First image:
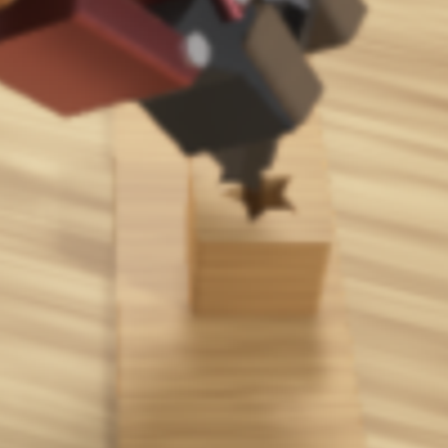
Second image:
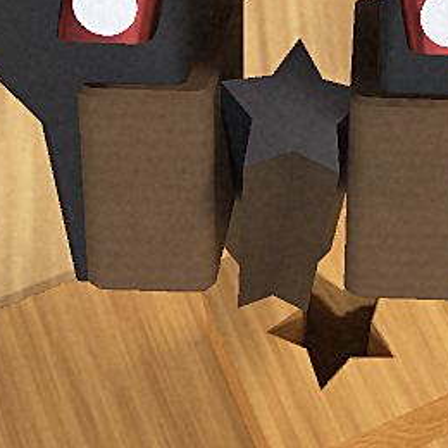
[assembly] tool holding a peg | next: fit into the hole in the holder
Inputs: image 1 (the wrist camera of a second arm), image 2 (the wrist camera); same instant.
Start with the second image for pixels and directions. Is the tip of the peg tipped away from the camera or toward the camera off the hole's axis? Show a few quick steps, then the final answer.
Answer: If it were straight, the peg would be seen about 21° from end-on
It's seen about 16° from end-on
Its upper end leans 21 - 16 = 5° toward the camera, so its tip points away from the camera
Answer: away

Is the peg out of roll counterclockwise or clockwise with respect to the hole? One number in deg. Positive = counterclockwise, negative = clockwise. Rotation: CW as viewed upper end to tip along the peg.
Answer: -27

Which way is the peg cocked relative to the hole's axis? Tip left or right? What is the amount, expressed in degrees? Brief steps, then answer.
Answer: Tip at (275, 264)
30 mm back along its center line: (288, 162)
If it were straight, that would be at (267, 133)
The difference has a component of 21.1 px right
At about 11.97 px/mm, that's 21.1 / 11.97 = 1.8 mm
Its upper end leans asin(1.8 / 30) = 3° that way, so its tip points left
Answer: 3° left

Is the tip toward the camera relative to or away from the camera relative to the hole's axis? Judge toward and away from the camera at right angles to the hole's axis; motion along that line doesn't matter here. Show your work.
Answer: The second image: tip at (275, 264), hole at (334, 324)
The first image: tip at (239, 169), hole at (260, 192)
Let g be the gap along the axis, d the offset away from the second image's camera, and s the offset to the right in the second image
s ≈ -6.4 mm
In the second image it looks 5.8 mm out along the axis: 0.32 g + 0.94 d + 0.06 s = 5.8
In the first image it looks 3.6 mm out along the axis: 0.68 g + 0.18 d + 0.71 s = 3.6
Solving: g = 11.2 mm, d = 2.7 mm
Answer: away

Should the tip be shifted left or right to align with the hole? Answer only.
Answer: right
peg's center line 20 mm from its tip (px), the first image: (261, 85)
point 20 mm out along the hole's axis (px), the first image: (271, 114)
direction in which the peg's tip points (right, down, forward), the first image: [-0.15, 0.68, 0.72]
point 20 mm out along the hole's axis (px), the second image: (338, 257)
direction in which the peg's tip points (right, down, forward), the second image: [-0.11, 0.40, 0.91]
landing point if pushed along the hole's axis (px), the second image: (277, 301)
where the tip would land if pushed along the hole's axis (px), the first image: (234, 212)
